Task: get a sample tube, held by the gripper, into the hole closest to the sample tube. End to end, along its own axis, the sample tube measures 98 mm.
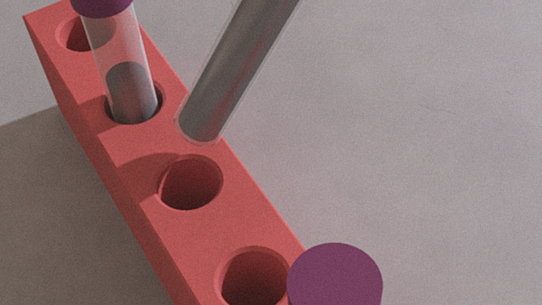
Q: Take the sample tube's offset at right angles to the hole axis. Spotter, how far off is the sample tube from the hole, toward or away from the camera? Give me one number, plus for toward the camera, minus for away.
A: -10.9 mm
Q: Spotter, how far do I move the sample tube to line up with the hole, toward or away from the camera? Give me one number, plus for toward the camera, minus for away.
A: +10.9 mm
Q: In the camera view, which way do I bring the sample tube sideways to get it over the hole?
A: To the left
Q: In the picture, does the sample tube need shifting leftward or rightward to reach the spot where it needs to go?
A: It needs shifting leftward.
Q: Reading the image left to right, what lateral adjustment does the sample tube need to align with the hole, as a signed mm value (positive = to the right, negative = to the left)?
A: -5.4 mm
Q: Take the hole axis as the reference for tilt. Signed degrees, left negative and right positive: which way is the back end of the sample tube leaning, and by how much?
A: +31°
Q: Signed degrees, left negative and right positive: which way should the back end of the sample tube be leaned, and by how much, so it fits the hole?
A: -31°
